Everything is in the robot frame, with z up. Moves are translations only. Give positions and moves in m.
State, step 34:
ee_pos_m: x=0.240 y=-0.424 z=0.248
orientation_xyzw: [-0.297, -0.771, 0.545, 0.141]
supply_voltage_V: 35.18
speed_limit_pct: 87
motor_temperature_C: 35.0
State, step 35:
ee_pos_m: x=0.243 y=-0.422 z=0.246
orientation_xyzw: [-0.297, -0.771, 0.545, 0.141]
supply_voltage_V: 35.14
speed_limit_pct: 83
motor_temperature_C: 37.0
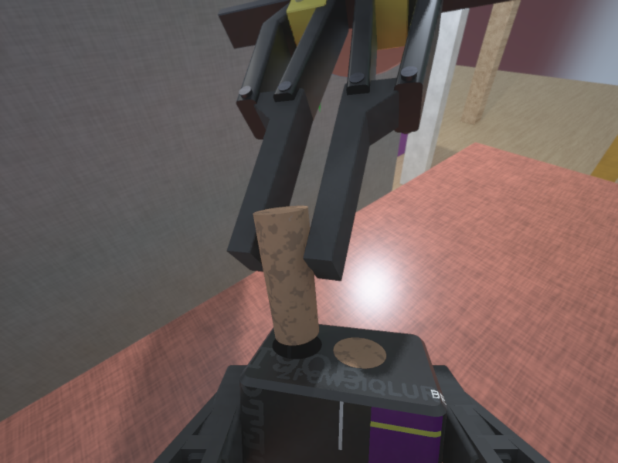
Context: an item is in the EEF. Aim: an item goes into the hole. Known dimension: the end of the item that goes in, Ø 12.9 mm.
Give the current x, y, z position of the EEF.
x=0.243 y=-0.422 z=0.246

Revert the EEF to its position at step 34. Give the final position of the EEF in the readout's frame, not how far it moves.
x=0.240 y=-0.424 z=0.248

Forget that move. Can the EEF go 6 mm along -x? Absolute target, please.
x=0.237 y=-0.422 z=0.246

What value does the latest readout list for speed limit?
83%
